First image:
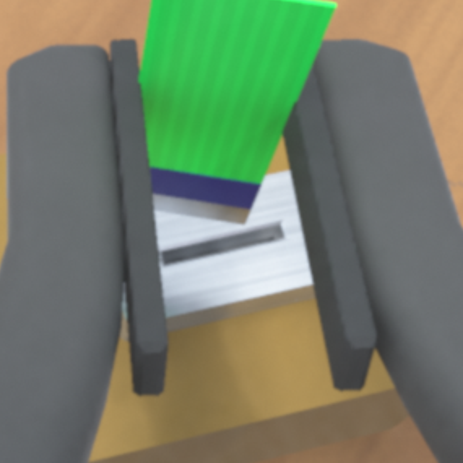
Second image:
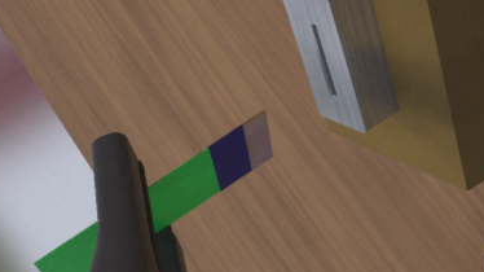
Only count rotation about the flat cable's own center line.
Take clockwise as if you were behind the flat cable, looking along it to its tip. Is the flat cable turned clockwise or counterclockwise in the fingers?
Clockwise

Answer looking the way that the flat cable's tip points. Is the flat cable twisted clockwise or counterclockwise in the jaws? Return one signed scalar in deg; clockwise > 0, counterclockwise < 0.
11.0

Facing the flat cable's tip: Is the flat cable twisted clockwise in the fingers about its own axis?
No
